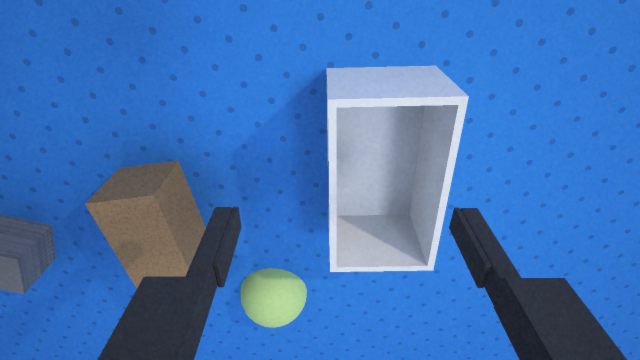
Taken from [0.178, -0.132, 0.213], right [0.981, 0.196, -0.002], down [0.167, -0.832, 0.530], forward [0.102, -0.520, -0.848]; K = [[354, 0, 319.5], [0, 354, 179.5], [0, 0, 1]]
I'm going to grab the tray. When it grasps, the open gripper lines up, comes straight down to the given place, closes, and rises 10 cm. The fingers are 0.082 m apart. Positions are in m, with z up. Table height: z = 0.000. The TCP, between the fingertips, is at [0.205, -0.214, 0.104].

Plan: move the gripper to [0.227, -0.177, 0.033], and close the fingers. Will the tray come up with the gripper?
Yes
